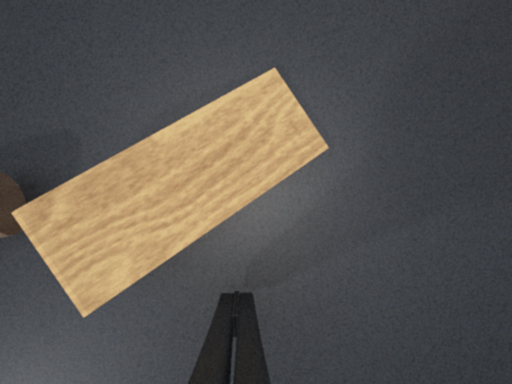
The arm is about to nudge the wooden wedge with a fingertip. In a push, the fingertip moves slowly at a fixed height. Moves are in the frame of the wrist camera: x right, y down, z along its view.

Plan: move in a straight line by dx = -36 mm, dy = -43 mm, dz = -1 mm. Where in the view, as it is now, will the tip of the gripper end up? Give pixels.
[157, 205]

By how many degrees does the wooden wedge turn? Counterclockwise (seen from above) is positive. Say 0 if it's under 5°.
-19
